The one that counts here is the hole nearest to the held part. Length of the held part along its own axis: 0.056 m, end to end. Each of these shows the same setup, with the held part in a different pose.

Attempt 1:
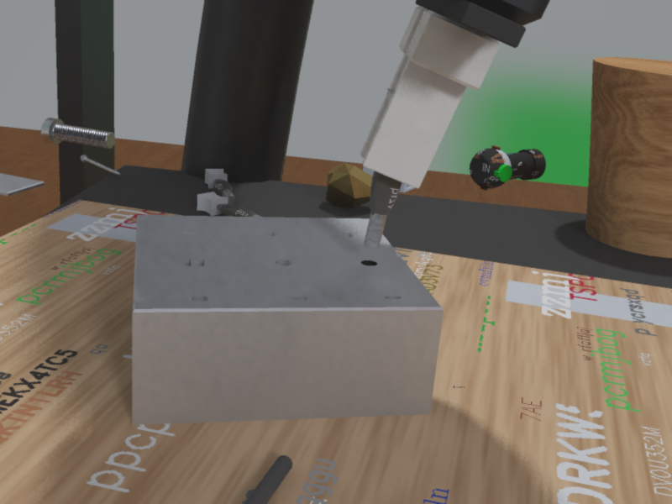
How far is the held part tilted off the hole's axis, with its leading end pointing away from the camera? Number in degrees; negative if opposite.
4.9

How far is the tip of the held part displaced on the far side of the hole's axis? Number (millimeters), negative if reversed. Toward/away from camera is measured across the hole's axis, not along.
-1

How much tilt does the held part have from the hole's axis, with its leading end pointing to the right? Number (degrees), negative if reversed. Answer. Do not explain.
-7.3

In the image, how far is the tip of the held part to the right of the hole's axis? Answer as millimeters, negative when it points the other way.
0

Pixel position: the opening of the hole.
(369, 263)

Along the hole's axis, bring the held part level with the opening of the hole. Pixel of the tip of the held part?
(369, 264)

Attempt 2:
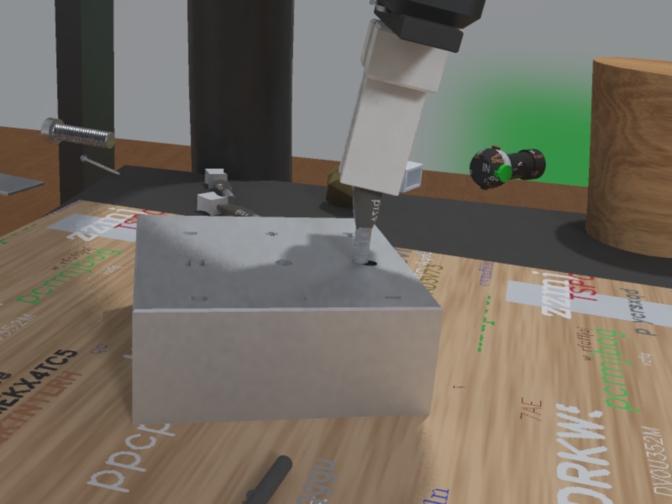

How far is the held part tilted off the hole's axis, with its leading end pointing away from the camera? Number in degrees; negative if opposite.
-0.4

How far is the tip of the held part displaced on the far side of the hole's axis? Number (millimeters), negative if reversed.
0

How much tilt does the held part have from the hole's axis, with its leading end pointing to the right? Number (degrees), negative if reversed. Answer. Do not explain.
-1.1

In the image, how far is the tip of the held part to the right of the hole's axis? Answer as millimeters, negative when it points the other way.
-3

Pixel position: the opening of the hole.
(369, 263)

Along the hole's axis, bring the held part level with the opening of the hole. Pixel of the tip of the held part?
(359, 262)

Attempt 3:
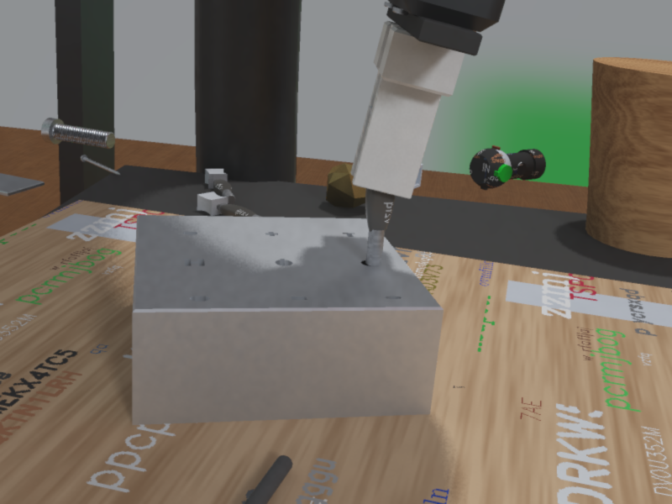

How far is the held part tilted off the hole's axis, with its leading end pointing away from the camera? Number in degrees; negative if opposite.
0.0

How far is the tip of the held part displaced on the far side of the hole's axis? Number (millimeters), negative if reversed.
-1

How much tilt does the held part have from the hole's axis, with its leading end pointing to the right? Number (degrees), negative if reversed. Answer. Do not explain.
0.0

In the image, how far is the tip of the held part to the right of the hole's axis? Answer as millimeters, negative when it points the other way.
2

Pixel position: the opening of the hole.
(369, 263)

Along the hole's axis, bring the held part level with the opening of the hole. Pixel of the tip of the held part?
(373, 264)

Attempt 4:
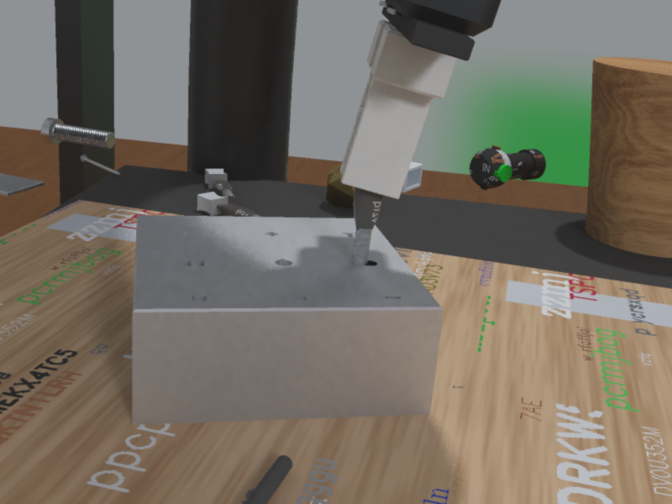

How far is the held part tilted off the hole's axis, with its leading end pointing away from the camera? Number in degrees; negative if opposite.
0.6

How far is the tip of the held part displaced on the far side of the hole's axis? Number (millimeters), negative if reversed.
0

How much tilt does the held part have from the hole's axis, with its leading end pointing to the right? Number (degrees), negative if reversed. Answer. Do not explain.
-2.1

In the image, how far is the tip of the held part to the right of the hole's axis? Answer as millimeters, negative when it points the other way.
-4

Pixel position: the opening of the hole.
(369, 263)

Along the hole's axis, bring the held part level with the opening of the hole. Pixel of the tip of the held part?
(359, 262)

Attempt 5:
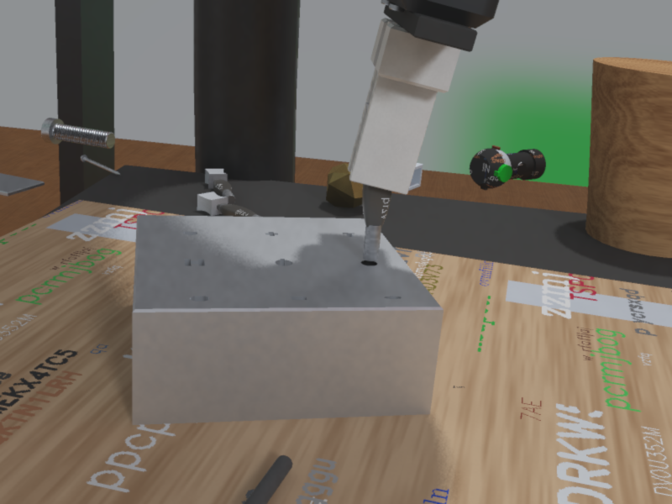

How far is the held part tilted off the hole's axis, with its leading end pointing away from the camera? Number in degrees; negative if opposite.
0.2

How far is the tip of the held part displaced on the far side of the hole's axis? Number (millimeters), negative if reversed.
2

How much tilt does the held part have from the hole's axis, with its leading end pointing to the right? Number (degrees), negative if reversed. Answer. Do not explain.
0.0

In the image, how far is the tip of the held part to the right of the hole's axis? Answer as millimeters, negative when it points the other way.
0

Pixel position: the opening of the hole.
(369, 263)

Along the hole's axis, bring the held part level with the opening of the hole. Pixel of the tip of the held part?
(370, 261)
